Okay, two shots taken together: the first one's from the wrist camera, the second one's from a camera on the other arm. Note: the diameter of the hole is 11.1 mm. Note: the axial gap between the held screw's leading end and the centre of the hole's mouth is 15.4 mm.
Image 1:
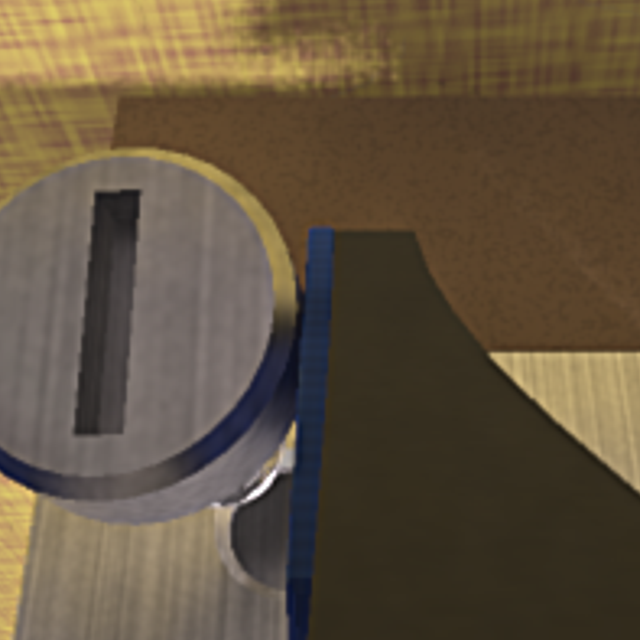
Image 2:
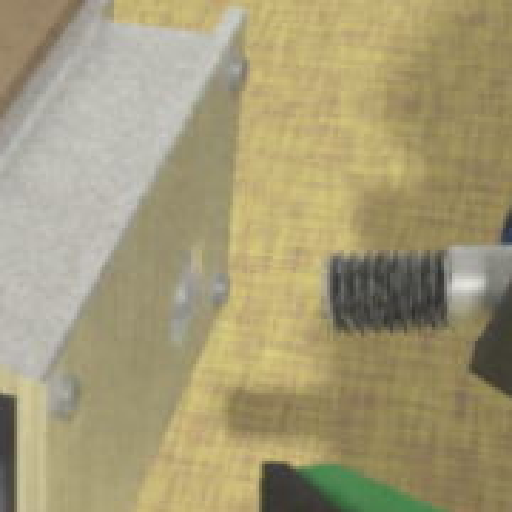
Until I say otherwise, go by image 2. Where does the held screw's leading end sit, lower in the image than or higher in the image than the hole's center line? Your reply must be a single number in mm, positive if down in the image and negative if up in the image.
-2.5
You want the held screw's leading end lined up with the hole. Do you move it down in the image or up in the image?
down
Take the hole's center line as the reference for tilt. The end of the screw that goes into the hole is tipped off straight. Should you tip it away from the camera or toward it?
toward
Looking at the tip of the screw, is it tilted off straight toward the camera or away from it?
Away
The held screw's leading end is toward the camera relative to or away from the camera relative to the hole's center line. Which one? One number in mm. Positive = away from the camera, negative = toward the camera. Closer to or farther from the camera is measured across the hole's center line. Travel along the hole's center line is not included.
3.9
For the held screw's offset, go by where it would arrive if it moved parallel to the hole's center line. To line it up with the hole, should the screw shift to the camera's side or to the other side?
the camera's side
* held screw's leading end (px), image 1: (222, 443)
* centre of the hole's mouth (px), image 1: (292, 521)
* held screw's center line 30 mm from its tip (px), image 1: (115, 315)
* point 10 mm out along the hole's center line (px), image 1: (287, 474)
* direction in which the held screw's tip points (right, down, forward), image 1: [0.09, 0.41, 0.91]
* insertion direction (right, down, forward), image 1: [0.00, 0.59, 0.81]
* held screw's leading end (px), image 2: (329, 294)
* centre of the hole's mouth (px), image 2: (187, 290)
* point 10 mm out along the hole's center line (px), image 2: (273, 306)
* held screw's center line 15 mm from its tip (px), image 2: (466, 289)
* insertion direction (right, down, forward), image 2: [-0.92, -0.19, 0.34]
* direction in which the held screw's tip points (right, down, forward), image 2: [-0.92, 0.03, 0.39]
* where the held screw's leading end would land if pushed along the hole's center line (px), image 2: (197, 270)
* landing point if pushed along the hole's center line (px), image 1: (238, 519)
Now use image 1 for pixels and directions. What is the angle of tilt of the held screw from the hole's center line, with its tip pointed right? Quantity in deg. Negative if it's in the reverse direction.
7
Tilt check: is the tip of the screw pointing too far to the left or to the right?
right
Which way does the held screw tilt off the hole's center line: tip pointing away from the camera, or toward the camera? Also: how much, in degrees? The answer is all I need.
away, 11 degrees
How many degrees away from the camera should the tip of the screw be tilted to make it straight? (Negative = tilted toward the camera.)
-11°
